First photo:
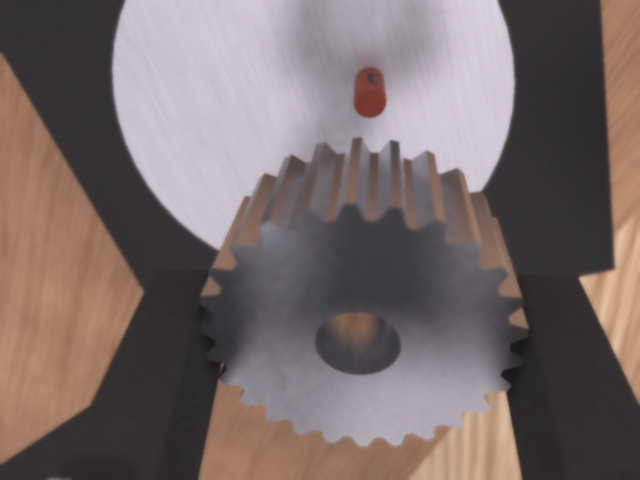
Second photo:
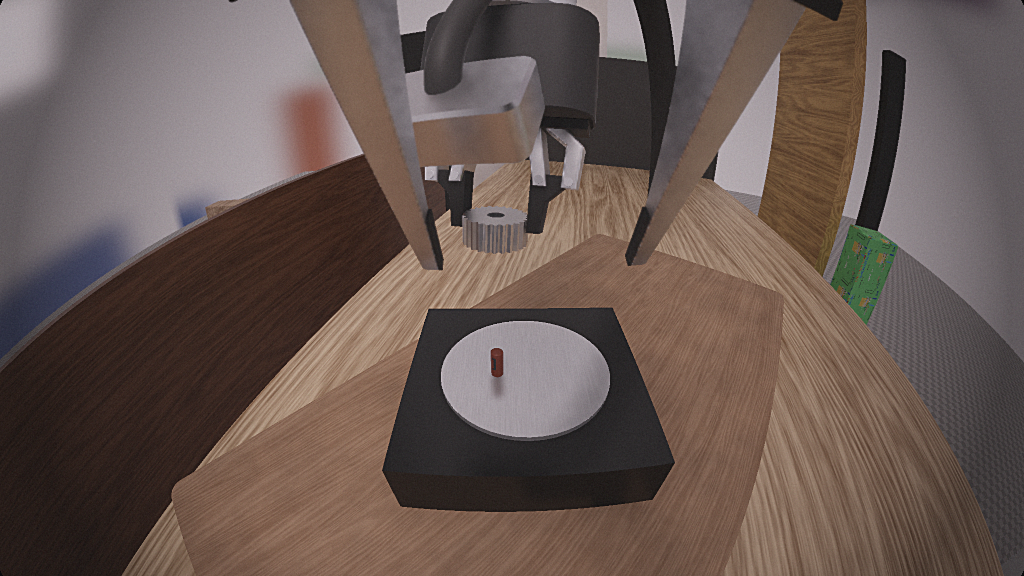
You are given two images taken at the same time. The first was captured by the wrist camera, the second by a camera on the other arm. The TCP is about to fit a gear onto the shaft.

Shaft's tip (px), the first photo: (369, 103)
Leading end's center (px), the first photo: (362, 263)
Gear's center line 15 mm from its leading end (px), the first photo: (357, 344)
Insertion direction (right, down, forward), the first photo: [0.07, -0.52, 0.85]
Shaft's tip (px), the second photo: (496, 351)
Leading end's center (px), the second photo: (495, 241)
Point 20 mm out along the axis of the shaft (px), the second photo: (496, 327)
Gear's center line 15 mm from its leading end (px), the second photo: (495, 215)
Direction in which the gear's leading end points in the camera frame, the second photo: [-0.05, 0.88, 0.47]
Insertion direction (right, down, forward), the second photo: [0.00, 0.87, 0.50]
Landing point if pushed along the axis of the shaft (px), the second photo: (497, 354)
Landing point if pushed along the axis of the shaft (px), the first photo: (363, 89)
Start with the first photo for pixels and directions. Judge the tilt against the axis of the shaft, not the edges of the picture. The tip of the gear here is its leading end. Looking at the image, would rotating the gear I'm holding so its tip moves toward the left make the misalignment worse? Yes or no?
No
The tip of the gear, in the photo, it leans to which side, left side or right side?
right
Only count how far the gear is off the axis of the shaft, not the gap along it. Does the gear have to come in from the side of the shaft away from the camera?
No
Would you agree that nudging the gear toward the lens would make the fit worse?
Yes
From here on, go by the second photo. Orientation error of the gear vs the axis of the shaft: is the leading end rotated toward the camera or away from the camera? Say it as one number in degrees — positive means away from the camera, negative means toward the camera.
-1
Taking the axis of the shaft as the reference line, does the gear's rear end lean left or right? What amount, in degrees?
Right, 3°
